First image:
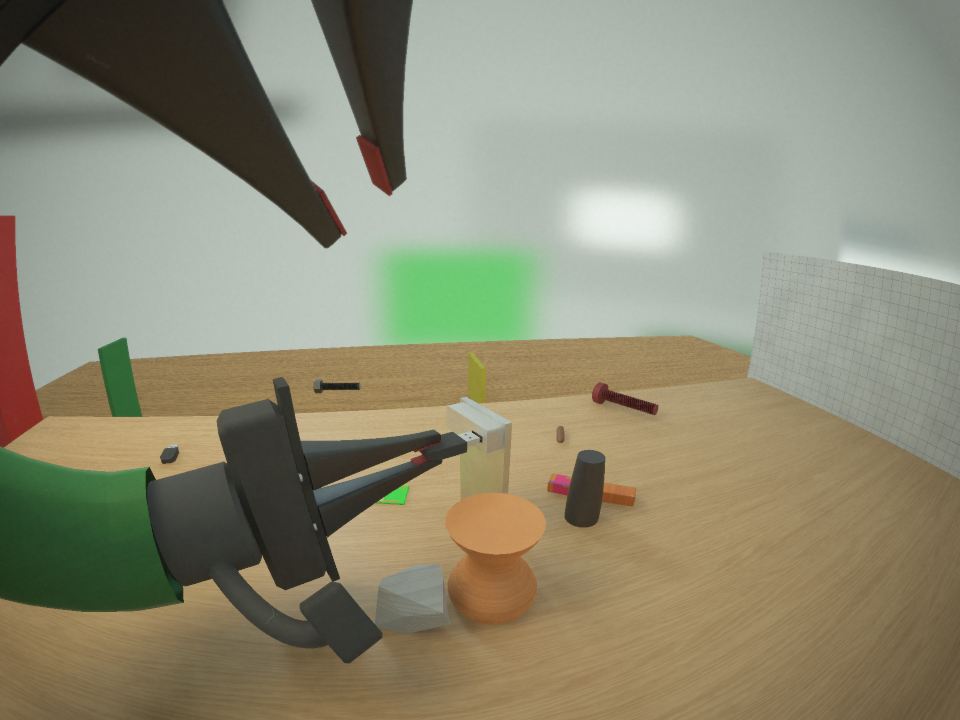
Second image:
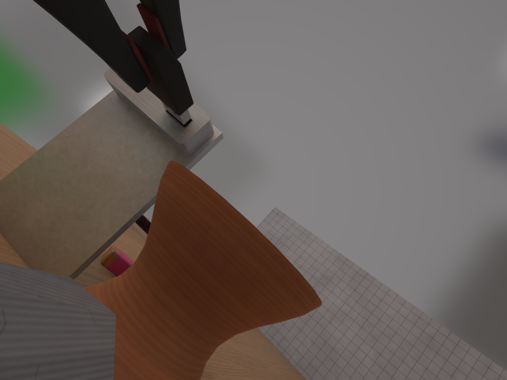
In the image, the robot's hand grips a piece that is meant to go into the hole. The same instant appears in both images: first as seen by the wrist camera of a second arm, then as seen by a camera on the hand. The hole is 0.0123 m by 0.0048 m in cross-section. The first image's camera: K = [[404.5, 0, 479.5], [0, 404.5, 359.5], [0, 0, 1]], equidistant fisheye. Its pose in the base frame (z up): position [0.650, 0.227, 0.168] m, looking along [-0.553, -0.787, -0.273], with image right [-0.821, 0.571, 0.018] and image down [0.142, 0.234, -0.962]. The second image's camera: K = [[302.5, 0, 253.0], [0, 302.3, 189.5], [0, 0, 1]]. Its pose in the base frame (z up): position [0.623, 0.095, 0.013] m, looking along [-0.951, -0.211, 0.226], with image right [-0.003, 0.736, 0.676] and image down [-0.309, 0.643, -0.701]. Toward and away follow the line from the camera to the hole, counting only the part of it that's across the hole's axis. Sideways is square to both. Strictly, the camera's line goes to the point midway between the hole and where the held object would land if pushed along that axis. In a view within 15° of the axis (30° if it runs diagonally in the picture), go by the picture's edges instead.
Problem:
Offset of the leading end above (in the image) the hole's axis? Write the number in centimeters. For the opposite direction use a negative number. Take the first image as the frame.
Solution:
0.0
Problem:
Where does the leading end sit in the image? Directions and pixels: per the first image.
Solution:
(474, 437)
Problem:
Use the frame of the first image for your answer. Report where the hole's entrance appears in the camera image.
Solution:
(477, 436)
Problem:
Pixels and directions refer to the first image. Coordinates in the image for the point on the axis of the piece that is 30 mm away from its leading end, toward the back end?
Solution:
(436, 448)
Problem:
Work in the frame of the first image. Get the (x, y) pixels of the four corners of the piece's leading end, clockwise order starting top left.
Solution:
(470, 431), (480, 437), (479, 443), (470, 436)
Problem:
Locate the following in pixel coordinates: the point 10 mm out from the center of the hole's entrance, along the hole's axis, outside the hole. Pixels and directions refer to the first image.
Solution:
(464, 440)
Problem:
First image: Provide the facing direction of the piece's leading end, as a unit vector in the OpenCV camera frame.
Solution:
[0.82, -0.14, 0.55]
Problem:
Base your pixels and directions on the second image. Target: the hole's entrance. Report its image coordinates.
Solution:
(178, 115)
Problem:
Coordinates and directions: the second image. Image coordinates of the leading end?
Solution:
(177, 113)
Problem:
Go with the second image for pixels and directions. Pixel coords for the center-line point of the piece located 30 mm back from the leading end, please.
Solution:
(156, 63)
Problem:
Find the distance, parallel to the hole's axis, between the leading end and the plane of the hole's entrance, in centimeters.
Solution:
0.2 cm
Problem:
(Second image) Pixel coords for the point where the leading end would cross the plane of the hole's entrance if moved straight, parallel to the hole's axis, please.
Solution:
(178, 115)
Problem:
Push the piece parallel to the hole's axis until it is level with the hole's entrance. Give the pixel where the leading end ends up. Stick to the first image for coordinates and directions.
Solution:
(477, 436)
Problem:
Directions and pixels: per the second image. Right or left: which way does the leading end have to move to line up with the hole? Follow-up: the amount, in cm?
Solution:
0.0 cm
